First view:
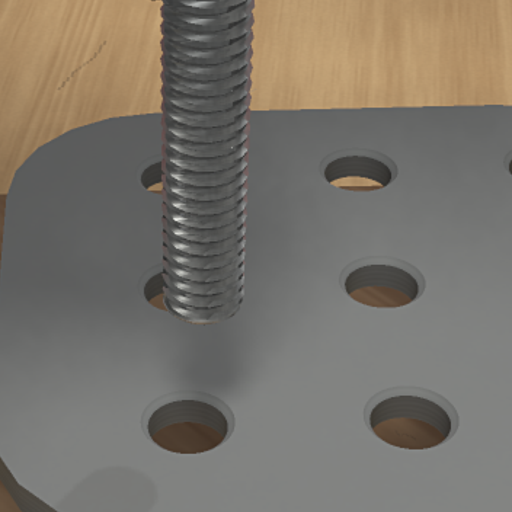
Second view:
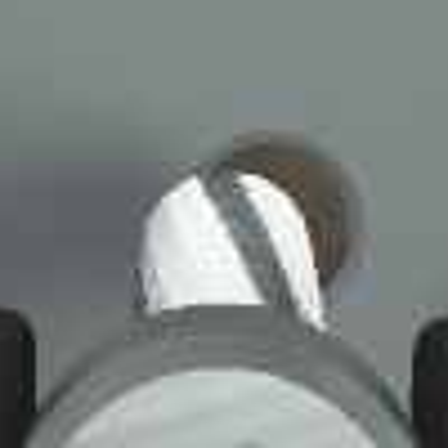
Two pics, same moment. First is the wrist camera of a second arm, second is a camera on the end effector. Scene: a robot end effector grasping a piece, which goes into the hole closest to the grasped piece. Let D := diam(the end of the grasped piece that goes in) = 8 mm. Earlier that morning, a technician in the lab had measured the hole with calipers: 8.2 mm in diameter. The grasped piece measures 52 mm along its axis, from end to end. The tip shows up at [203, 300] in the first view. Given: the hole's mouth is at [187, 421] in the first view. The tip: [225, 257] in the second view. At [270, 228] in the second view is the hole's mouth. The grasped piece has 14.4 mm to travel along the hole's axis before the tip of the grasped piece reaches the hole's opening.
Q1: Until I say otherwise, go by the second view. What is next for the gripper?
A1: Shift the piece 2 mm right and 1 mm down in the image. Then slide it straight in.

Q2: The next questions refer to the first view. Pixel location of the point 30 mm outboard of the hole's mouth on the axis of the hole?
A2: [189, 175]

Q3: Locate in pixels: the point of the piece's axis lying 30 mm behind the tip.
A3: [207, 26]

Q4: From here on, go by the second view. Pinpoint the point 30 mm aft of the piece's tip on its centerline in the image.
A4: [223, 398]

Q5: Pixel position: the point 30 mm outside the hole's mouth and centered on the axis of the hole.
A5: [261, 348]

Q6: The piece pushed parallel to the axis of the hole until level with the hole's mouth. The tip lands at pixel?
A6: [233, 209]

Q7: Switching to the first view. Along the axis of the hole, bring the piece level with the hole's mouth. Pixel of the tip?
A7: [201, 411]

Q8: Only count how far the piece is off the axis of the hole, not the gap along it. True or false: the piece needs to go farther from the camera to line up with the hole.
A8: False
